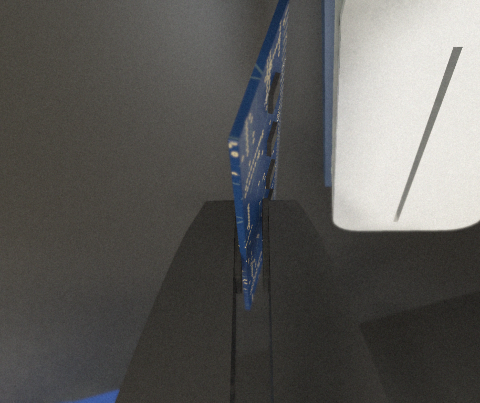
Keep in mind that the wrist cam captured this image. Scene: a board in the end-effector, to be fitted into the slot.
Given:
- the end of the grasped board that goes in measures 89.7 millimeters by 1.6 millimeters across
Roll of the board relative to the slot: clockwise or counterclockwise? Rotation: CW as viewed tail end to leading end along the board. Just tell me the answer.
clockwise
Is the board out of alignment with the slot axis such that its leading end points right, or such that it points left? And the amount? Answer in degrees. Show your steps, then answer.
Leading end at [276, 145]
30 mm back along its center line: [247, 243]
If it were straight, that would be at [272, 248]
The difference has a component of 22.4 px left
At about 4.07 px/mm, that's 22.4 / 4.07 = 5.5 mm
Its tail end leans asin(5.5 / 30) = 11° that way, so its leading end points right
Final answer: right, 11°
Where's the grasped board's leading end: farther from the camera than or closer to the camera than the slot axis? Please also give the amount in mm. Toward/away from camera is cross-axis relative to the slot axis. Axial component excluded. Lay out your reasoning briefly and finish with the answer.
Leading end at [276, 145], slot at [416, 161]
Gap along the axis ≈ 4.6 mm
Pushed straight in, it lands at [277, 131]
Its miss has a component of 41.1 px closer to the camera
Scale that way ≈ 1.93 px/mm
Offset = 41.1 / 1.93 = 21.3 mm
Final answer: closer, 21.3 mm
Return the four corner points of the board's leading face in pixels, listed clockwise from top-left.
[280, 4], [289, 5], [274, 217], [269, 216]
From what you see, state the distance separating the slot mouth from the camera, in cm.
13.5 cm
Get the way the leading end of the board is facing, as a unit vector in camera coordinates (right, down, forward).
[0.24, -0.85, 0.48]
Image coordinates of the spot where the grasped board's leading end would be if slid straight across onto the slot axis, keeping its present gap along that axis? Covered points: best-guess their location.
[418, 174]
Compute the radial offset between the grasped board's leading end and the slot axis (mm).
44.6 mm
